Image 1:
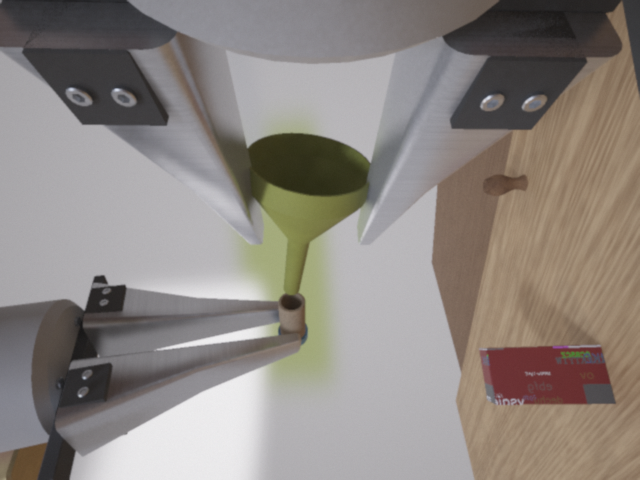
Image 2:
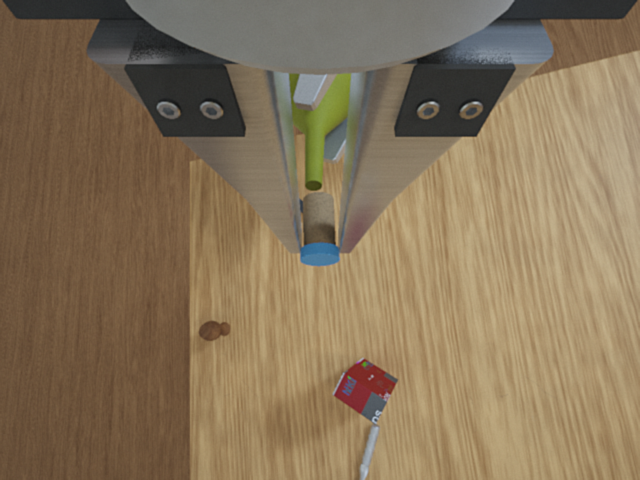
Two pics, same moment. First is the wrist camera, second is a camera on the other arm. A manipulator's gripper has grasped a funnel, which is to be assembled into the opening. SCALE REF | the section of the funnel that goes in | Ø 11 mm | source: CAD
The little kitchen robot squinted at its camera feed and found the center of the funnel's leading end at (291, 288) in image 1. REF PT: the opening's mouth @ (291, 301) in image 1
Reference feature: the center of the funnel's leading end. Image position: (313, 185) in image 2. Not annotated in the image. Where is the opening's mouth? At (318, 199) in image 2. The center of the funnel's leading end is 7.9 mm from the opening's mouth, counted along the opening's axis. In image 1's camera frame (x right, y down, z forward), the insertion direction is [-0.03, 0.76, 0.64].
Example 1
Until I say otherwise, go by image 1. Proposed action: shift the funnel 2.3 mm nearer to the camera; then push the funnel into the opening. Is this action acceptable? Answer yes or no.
No. Tilt the funnel's tail end 7.3° to the left, pivoting on its tip. Then make that move, and slide it straight in.
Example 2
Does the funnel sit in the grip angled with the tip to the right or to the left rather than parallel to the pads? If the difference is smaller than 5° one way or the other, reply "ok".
Left
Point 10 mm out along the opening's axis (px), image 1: (291, 289)
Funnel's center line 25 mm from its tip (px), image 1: (296, 255)
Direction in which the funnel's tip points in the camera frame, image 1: [-0.15, 0.75, 0.64]
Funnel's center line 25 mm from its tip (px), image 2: (314, 148)
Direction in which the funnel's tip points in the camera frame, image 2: [-0.01, 0.88, -0.48]
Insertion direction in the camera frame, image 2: [0.03, 0.93, -0.37]
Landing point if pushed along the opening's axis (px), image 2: (313, 199)
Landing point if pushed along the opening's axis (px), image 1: (291, 298)
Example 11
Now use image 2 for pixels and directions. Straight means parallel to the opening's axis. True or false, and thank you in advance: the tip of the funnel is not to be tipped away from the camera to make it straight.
False
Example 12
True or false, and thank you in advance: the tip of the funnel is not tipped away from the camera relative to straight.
True
